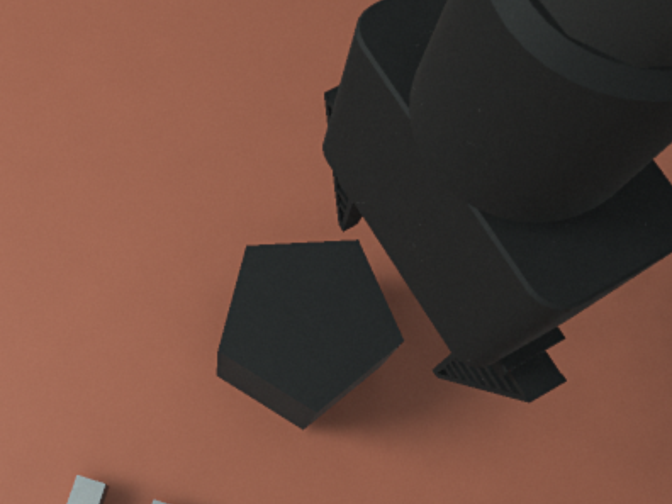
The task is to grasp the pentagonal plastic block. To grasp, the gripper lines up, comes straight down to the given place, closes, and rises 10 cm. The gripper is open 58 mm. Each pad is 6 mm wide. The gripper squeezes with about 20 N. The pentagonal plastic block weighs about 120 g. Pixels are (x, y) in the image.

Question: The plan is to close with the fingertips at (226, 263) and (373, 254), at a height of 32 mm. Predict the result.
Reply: It's held firmly, and lifts cleanly.
